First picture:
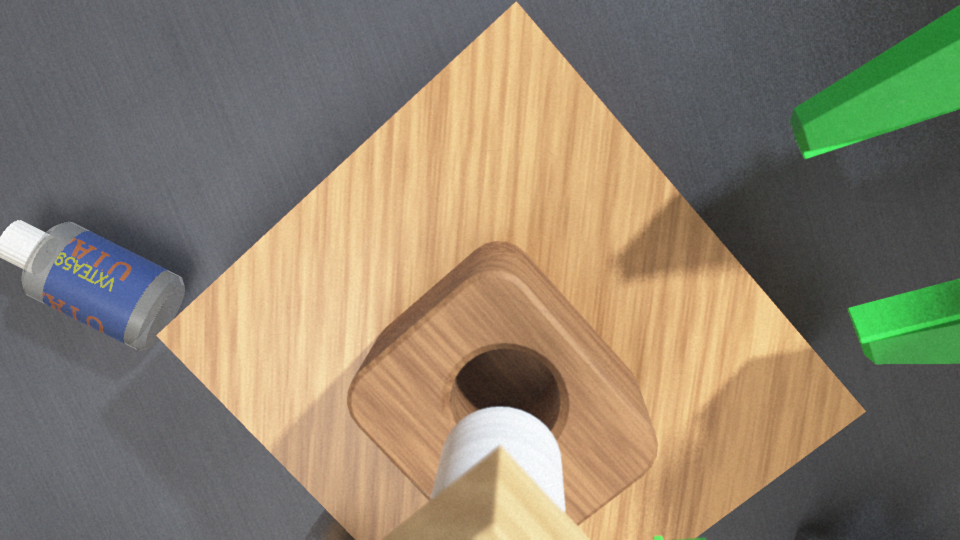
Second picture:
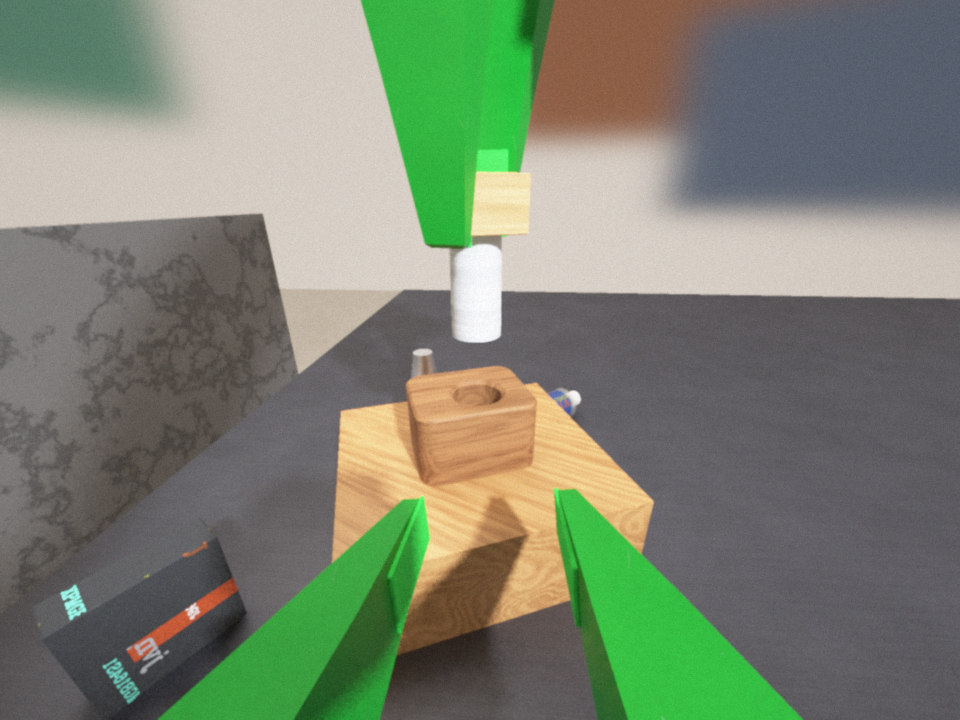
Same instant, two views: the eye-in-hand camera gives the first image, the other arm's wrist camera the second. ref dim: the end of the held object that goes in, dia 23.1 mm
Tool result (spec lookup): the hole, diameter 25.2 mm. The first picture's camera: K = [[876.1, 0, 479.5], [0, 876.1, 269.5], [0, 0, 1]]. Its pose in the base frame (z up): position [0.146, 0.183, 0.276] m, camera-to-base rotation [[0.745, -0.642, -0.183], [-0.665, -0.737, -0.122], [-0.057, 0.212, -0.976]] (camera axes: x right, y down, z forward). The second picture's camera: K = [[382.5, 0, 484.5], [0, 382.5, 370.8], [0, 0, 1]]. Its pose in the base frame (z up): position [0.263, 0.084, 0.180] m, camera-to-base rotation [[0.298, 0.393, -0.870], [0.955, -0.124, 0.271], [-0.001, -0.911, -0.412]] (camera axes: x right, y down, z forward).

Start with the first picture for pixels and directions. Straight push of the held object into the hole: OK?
Yes. It's lined up and straight, so guide it straight in.
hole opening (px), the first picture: [504, 404]
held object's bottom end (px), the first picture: [500, 463]
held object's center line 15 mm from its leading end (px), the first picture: [497, 500]
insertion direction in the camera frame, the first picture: [0.06, -0.21, 0.98]
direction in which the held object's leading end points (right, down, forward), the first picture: [0.06, -0.21, 0.98]
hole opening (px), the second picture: [477, 391]
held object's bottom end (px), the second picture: [476, 333]
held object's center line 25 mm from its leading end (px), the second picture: [475, 281]
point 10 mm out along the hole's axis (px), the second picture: [477, 374]
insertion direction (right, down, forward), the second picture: [0.00, 0.91, 0.41]
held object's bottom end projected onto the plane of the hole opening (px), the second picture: [477, 391]
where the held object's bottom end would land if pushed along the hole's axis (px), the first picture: [505, 404]

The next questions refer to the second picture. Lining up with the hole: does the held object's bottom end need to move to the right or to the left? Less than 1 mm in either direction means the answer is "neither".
neither

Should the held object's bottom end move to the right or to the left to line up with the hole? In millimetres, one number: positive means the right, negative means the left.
0.0
